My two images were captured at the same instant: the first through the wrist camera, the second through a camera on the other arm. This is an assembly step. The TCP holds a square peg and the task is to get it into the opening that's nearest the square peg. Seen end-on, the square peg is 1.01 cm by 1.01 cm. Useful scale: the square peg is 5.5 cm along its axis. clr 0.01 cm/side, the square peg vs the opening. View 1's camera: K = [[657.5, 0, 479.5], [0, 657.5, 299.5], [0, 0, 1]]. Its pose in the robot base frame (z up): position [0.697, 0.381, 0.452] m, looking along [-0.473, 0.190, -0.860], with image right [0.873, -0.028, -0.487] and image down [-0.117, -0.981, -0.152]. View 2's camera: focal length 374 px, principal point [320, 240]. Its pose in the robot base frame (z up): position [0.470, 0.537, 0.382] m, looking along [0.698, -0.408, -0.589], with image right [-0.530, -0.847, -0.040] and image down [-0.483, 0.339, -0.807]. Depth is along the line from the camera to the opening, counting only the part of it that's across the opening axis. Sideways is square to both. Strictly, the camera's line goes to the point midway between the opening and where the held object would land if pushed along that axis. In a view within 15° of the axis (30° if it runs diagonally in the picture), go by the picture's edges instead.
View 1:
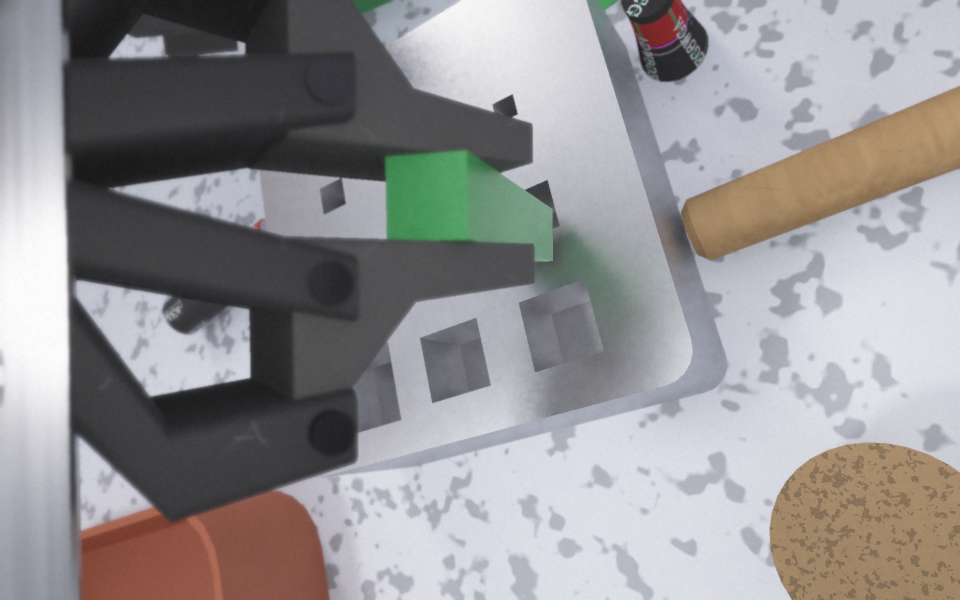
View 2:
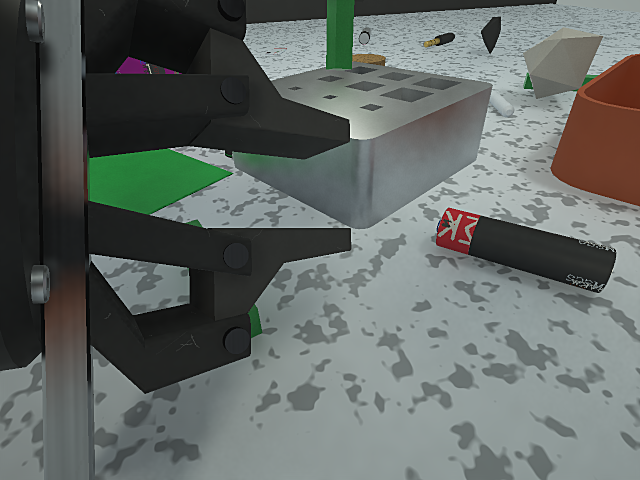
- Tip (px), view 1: [527, 236]
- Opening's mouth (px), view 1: [530, 212]
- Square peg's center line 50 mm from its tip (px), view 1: [440, 202]
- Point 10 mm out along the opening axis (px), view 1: [508, 198]
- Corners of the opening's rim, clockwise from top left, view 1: [503, 199], [547, 179], [559, 225], [514, 244]
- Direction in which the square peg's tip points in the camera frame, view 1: [0.28, -0.01, 0.96]
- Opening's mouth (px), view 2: [330, 78]
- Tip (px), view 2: [338, 69]
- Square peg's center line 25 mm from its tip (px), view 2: [340, 15]
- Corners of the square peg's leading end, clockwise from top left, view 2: [326, 69], [335, 68], [351, 69], [342, 70]
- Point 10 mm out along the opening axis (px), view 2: [329, 57]
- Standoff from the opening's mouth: 0.4 cm
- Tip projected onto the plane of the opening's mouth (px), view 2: [338, 76]
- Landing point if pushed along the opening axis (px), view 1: [534, 240]

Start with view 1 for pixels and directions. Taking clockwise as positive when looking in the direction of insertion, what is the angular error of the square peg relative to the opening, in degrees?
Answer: 17°

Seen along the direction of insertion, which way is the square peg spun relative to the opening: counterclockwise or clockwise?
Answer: It's spun clockwise.

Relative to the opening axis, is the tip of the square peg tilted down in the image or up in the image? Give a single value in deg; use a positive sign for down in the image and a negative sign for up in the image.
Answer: -1

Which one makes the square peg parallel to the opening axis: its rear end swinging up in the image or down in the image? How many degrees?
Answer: Up, 1°

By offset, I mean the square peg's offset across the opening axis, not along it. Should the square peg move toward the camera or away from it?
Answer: away

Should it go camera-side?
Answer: No.

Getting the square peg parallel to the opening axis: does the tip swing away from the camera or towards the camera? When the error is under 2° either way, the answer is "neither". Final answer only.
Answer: Towards

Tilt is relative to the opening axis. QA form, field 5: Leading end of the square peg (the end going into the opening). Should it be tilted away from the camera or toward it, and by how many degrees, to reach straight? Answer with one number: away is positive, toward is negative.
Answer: -16°

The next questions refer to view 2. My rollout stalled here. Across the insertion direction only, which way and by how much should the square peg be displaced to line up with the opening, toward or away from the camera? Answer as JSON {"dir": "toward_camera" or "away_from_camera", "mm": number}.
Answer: {"dir": "toward_camera", "mm": 4}

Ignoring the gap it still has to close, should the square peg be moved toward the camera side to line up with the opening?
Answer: Yes

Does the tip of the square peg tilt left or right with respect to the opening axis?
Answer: Left

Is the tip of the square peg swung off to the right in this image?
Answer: No.
